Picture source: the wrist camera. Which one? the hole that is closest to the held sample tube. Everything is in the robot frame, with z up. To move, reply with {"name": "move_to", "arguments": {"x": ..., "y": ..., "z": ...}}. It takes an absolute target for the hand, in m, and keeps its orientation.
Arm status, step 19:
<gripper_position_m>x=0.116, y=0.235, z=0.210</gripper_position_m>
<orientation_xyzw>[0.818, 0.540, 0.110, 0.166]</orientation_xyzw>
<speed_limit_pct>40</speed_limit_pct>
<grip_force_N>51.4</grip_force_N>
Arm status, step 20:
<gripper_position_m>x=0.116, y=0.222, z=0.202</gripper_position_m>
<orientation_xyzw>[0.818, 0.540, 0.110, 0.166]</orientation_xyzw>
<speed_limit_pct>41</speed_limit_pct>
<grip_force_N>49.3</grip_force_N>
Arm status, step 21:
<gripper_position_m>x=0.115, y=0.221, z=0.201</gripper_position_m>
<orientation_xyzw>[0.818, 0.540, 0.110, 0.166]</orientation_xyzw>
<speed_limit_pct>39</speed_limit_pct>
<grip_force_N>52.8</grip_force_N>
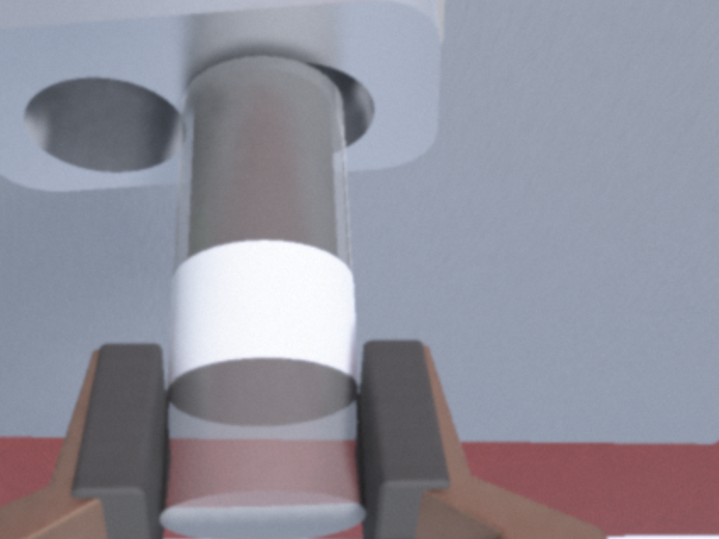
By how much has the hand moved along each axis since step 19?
x=-0.001, y=-0.014, z=-0.009
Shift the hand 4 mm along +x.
{"name": "move_to", "arguments": {"x": 0.119, "y": 0.221, "z": 0.201}}
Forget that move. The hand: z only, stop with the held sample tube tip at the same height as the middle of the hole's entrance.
{"name": "move_to", "arguments": {"x": 0.115, "y": 0.221, "z": 0.201}}
